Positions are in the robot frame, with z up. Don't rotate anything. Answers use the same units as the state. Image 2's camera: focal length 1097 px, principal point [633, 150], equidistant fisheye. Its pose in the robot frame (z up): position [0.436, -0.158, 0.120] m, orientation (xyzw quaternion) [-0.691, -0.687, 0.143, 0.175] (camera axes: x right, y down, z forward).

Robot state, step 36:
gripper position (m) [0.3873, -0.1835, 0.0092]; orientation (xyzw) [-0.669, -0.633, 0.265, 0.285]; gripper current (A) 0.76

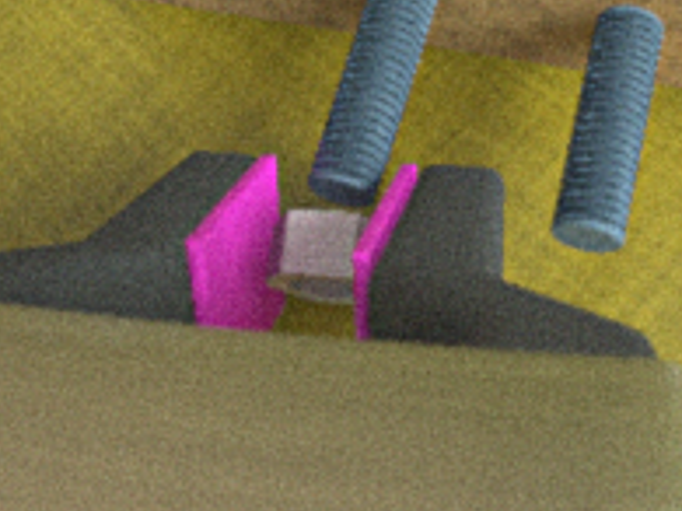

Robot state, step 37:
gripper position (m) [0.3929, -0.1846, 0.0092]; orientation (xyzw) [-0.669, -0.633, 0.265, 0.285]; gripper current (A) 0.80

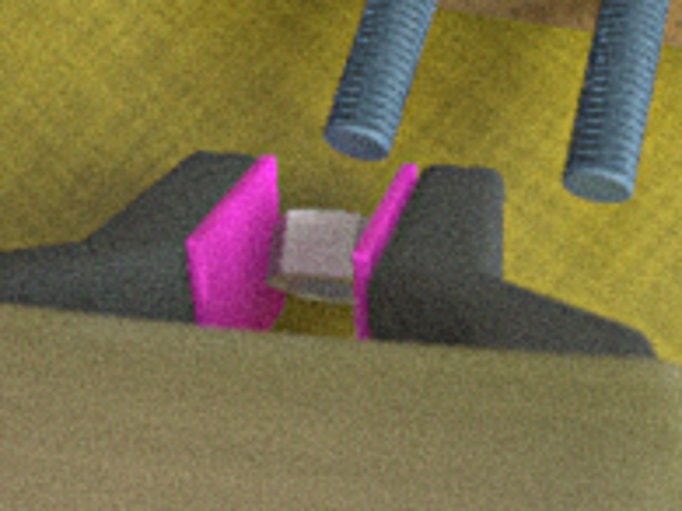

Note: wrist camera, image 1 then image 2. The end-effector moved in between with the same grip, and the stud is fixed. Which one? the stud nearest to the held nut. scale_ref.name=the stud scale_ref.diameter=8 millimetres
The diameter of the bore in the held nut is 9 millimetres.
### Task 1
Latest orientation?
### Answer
[-0.669, -0.633, 0.265, 0.285]
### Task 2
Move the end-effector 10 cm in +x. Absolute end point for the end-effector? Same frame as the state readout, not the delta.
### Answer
[0.4929, -0.1846, 0.0092]
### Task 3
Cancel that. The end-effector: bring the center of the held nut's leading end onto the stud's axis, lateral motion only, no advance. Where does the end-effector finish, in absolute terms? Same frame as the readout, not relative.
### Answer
[0.3930, -0.1842, 0.0128]
